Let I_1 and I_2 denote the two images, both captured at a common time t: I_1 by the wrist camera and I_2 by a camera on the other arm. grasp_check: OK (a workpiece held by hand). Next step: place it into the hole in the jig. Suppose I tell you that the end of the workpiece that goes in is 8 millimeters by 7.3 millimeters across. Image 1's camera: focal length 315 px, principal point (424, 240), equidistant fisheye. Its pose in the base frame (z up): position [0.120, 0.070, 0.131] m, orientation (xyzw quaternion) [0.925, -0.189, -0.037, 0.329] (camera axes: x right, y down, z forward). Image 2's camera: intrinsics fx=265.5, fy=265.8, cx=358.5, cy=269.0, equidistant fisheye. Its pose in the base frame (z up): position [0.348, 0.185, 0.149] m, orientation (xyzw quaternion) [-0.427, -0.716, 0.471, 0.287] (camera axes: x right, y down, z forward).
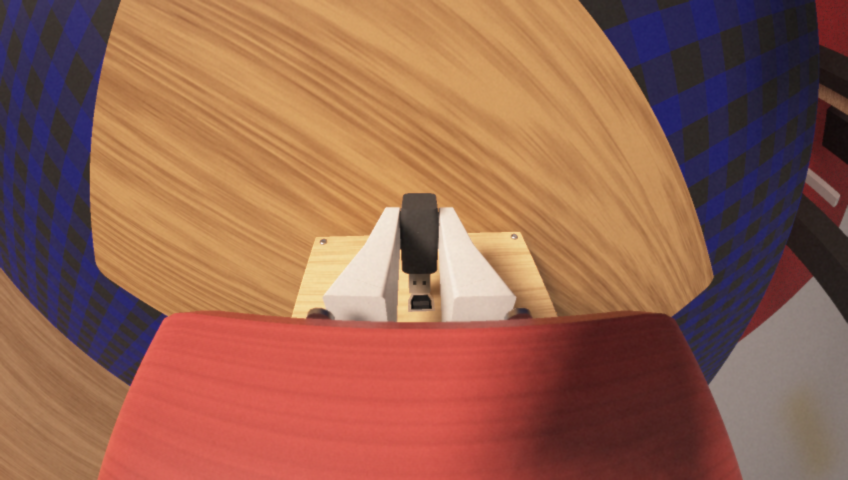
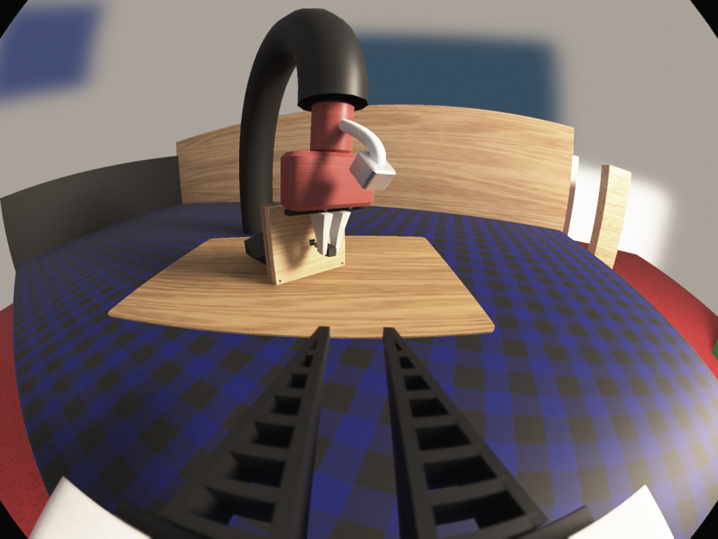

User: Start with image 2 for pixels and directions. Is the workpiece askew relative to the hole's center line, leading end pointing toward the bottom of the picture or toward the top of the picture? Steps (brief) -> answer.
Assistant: Leading end at (316, 243)
30 mm back along its center line: (329, 250)
If it were straight, that would be at (329, 249)
The difference has a component of 0.8 px toward the bottom of the picture
At about 0.84 px/mm, that's 0.8 / 0.84 = 1.0 mm
Its tail end leans asin(1.0 / 30) = 2° that way, so its leading end points toward the top of the picture
=> up
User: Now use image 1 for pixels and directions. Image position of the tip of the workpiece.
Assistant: (419, 286)
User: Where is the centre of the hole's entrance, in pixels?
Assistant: (421, 301)
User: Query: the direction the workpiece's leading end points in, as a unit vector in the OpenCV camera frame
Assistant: [-0.01, 0.81, 0.59]
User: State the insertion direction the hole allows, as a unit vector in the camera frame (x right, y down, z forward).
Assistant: [-0.01, 0.78, 0.62]
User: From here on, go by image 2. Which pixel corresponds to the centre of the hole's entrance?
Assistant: (312, 242)
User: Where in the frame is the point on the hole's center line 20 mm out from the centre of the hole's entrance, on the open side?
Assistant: (320, 246)
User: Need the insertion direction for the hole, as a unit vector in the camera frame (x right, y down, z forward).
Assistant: [-0.63, -0.31, 0.71]
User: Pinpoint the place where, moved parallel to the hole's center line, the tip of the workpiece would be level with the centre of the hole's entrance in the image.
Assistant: (312, 242)
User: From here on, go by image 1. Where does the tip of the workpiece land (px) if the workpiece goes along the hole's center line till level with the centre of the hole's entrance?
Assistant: (419, 302)
